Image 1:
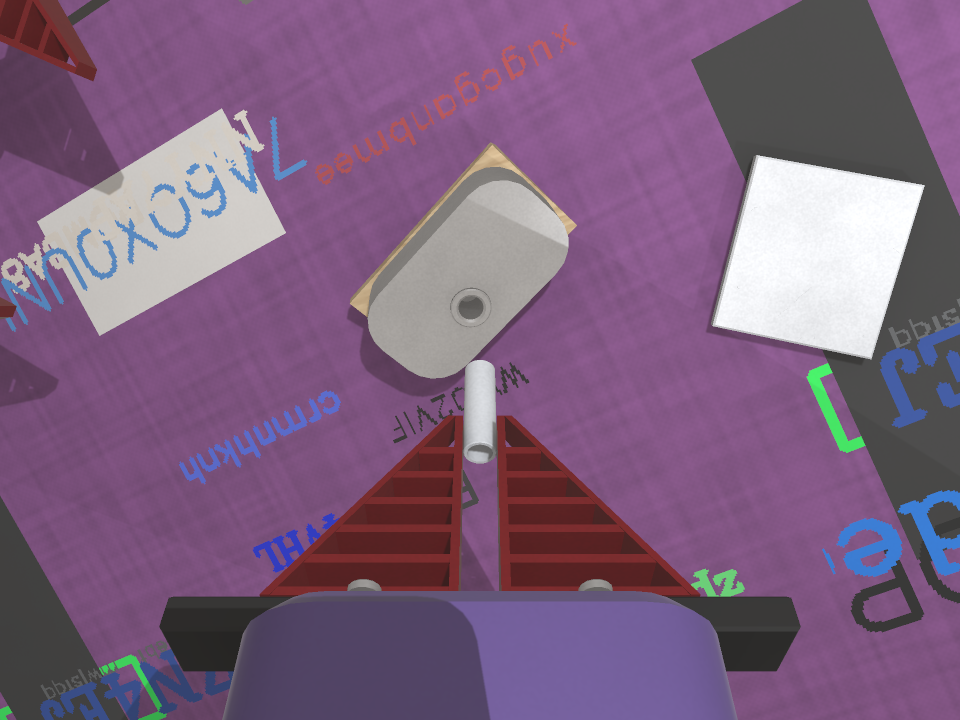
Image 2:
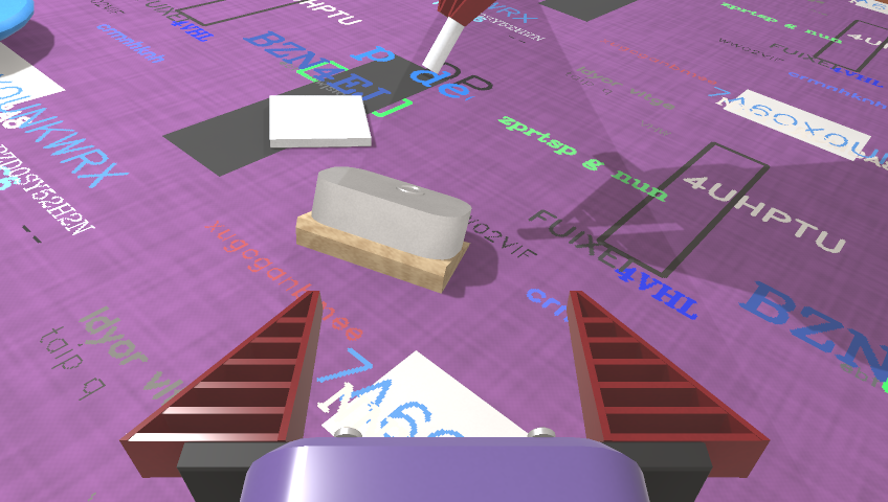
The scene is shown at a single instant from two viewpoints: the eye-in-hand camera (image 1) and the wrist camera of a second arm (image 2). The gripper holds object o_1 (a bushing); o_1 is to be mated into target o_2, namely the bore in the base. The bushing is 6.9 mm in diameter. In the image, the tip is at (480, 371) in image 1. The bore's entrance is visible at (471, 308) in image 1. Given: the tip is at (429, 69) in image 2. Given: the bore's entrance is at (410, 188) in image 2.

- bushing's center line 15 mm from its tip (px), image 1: (480, 419)
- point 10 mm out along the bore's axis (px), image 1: (474, 322)
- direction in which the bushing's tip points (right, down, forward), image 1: [0.00, -0.67, 0.74]
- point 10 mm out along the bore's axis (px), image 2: (415, 164)
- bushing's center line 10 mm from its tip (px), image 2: (443, 45)
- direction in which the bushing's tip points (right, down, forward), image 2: [-0.51, 0.83, 0.24]
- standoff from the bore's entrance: 48.1 mm
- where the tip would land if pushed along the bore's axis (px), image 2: (403, 189)
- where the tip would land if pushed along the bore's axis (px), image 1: (463, 295)
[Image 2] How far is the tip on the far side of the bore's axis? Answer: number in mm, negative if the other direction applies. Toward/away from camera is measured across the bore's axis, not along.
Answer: -3.6
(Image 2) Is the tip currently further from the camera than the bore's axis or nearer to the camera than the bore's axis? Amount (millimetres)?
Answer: 3.6 mm nearer
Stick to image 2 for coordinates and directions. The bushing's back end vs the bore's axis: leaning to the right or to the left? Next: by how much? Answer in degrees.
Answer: 17.4° right
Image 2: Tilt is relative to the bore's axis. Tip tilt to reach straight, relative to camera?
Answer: 2.5° away from the camera.
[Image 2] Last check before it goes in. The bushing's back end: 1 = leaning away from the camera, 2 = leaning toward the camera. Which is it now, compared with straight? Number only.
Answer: 1
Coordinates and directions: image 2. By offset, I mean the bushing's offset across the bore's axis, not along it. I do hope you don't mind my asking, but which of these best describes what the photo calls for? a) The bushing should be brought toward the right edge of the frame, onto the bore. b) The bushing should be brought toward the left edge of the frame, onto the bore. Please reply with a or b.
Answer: a
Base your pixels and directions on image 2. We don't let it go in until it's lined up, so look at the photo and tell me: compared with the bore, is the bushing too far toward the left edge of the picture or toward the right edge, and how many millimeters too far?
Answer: Toward the left edge, 2.7 mm
